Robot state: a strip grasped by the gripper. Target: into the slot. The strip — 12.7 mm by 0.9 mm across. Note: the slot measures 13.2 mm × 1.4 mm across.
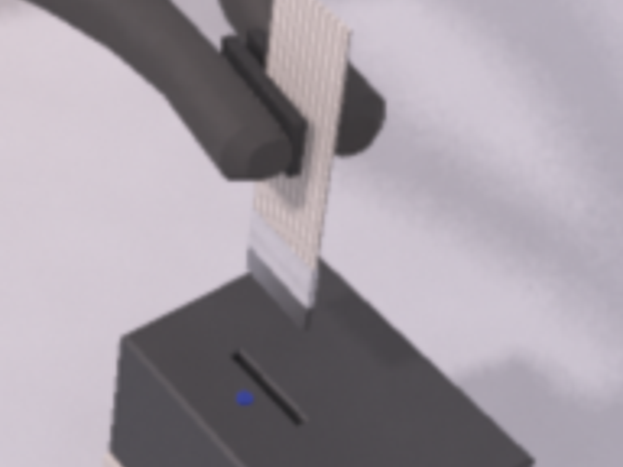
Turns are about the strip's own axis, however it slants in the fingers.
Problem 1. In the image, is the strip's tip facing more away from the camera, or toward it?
away
